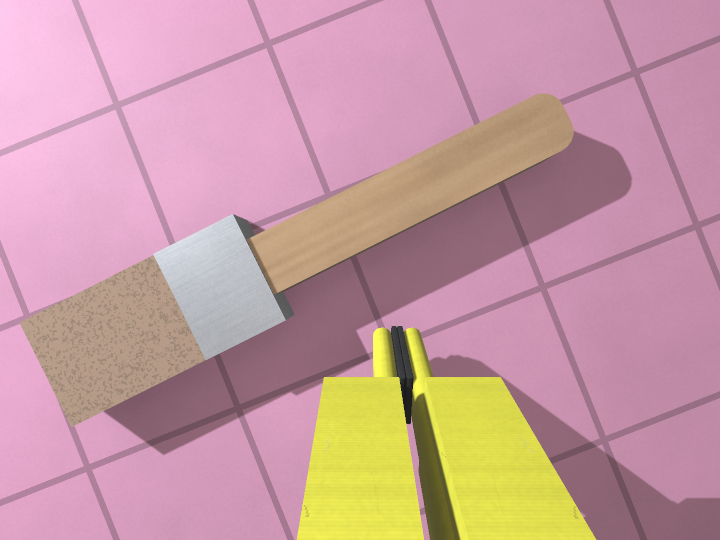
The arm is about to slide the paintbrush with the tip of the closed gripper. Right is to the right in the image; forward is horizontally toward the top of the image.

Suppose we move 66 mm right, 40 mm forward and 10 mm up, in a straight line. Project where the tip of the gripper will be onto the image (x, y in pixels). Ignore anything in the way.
[640, 206]

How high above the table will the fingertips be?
17 mm

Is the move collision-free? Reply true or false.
true
